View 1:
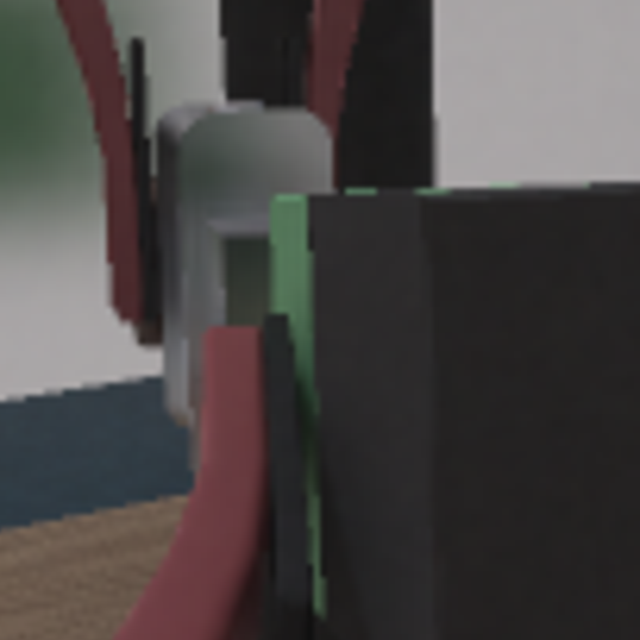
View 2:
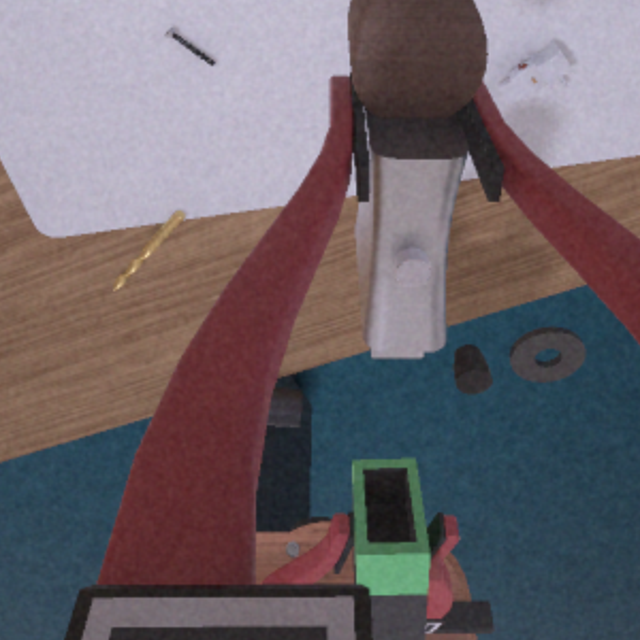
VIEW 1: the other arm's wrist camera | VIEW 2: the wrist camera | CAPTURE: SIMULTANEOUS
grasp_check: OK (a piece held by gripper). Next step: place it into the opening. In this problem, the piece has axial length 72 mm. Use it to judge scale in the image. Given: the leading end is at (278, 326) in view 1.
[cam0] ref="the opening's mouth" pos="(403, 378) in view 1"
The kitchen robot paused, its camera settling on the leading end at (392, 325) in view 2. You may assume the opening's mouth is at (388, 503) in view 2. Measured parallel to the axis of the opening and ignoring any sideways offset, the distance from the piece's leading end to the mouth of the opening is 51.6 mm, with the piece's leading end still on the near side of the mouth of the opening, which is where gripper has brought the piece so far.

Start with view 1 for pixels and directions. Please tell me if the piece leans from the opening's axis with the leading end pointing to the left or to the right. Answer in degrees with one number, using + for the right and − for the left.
-1
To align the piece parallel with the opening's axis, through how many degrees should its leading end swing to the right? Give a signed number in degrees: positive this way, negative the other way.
+1
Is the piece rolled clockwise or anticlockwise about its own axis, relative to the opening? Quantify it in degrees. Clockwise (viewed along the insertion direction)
0 degrees
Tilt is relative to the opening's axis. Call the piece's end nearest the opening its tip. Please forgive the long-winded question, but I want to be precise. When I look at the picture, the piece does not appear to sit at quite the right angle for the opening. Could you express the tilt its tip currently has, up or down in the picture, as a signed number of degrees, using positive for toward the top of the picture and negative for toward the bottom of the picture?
-4°
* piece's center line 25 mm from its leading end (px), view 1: (247, 293)
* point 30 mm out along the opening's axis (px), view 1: (319, 342)
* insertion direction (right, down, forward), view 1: [0.12, 0.09, -0.99]
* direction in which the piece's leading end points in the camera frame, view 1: [0.10, 0.16, -0.98]
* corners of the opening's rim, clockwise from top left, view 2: (362, 468), (407, 467), (417, 542), (367, 543)
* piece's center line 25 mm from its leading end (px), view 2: (399, 224)
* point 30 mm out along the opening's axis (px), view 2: (390, 406)
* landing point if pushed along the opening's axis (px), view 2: (389, 502)
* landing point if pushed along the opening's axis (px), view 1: (405, 381)
